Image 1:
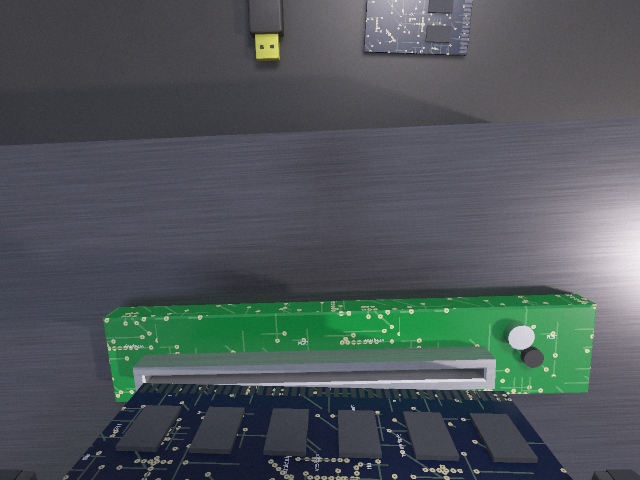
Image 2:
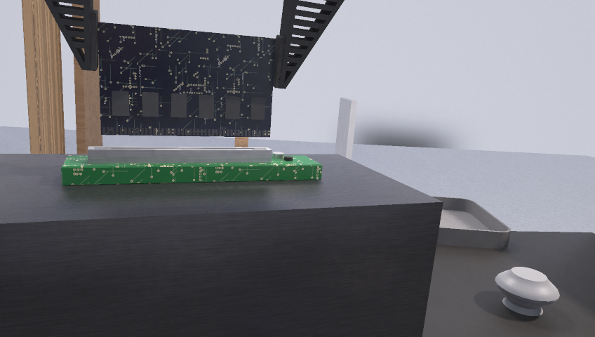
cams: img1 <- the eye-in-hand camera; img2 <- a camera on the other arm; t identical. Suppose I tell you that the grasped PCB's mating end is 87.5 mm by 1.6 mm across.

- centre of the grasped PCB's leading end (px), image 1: (320,389)
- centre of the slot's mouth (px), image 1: (311,378)
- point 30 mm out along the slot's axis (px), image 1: (305,469)
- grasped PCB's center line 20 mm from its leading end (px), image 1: (318,451)
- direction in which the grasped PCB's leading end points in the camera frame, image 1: [0.04, -0.19, 0.98]
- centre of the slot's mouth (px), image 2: (185,148)
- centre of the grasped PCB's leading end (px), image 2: (190,136)
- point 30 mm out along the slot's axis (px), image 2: (186,91)
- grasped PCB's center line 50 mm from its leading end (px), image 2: (192,38)
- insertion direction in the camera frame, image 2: [-0.08, 0.97, 0.22]
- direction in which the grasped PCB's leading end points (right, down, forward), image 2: [-0.07, 0.97, 0.23]
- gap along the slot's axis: 7 mm
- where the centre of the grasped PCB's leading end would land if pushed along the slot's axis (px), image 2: (190,148)
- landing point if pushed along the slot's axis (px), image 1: (321,374)

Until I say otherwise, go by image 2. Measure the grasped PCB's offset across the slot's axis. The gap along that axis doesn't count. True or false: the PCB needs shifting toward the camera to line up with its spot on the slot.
True

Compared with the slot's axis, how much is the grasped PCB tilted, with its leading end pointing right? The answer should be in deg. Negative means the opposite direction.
0

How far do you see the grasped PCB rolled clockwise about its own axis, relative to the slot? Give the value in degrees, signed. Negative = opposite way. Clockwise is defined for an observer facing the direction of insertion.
2
